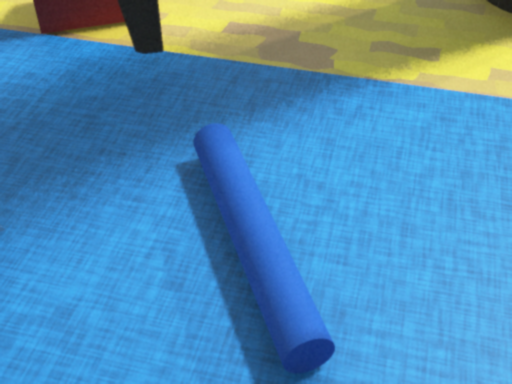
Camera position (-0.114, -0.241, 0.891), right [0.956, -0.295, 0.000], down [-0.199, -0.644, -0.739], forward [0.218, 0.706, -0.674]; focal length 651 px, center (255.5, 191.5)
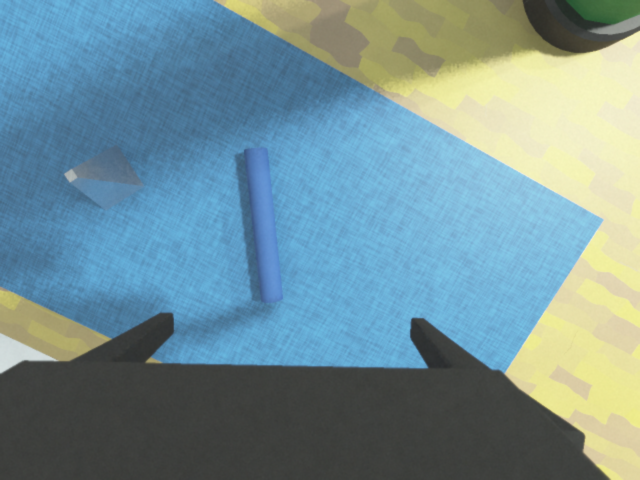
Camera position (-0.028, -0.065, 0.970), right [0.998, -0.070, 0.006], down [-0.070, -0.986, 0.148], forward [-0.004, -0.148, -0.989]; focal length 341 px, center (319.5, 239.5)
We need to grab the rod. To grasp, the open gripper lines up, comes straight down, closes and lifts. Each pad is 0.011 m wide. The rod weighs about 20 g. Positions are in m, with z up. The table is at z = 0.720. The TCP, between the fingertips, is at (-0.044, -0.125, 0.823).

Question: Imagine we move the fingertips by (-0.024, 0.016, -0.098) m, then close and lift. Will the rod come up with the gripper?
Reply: Yes

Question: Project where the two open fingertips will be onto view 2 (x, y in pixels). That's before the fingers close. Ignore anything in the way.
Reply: (193, 251) and (340, 255)

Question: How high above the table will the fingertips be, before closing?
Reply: 0.005 m
